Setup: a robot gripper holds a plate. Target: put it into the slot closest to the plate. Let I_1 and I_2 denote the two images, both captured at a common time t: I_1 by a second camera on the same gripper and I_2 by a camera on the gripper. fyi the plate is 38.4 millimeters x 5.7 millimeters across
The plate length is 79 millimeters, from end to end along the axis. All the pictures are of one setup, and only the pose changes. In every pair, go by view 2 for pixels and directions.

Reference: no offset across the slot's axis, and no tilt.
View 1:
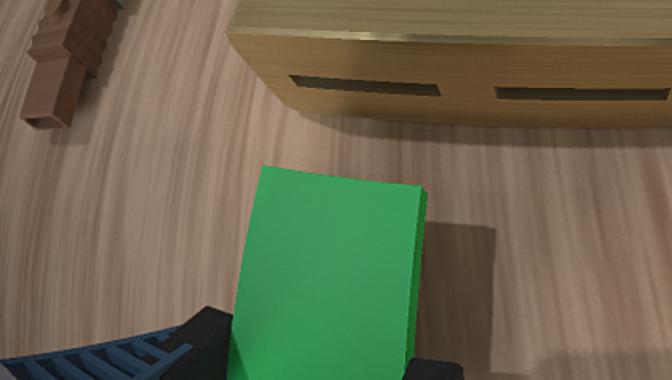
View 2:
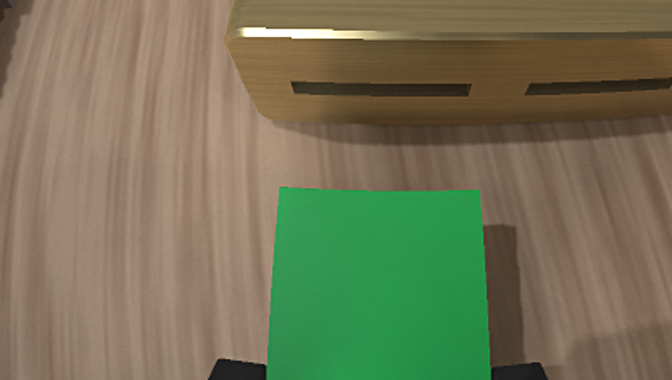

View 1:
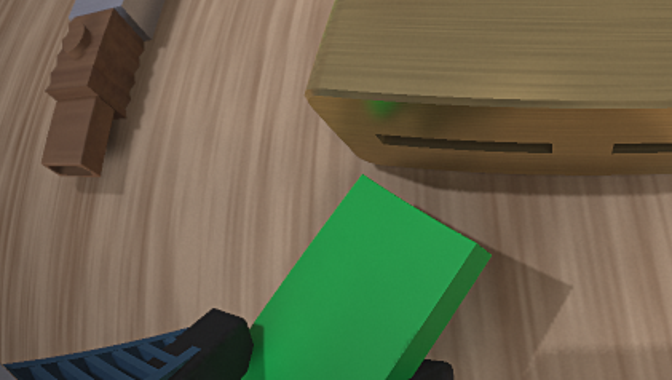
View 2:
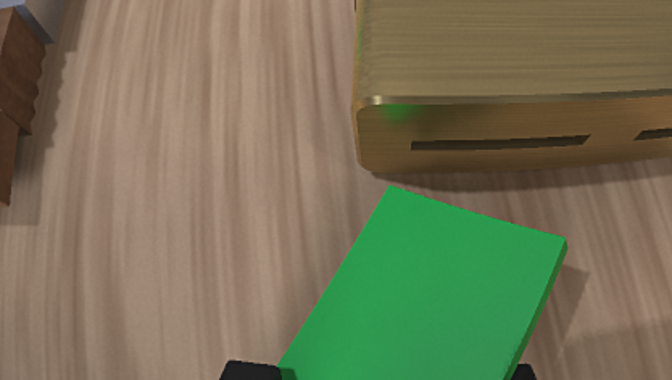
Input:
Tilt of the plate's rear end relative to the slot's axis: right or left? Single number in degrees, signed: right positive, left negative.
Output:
-27

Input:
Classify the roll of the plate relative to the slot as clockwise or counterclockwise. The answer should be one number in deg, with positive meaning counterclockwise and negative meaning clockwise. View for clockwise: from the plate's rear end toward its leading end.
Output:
+25

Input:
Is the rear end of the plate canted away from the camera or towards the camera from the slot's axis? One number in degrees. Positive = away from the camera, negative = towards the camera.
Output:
-7
